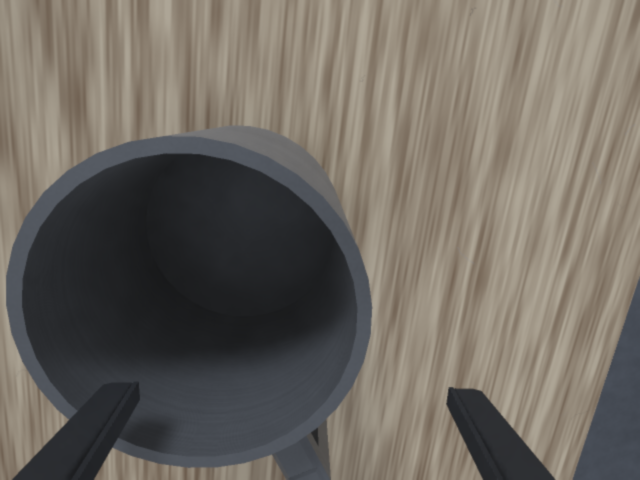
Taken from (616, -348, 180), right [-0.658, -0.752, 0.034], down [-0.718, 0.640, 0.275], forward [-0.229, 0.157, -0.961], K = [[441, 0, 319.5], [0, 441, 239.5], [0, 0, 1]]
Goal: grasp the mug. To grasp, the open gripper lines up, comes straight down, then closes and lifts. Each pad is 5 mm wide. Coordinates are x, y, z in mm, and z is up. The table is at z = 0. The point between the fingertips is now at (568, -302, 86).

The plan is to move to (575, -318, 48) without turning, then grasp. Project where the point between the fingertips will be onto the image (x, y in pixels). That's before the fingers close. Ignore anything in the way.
(319, 277)

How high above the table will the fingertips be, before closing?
48 mm

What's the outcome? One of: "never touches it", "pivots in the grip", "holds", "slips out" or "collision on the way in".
holds
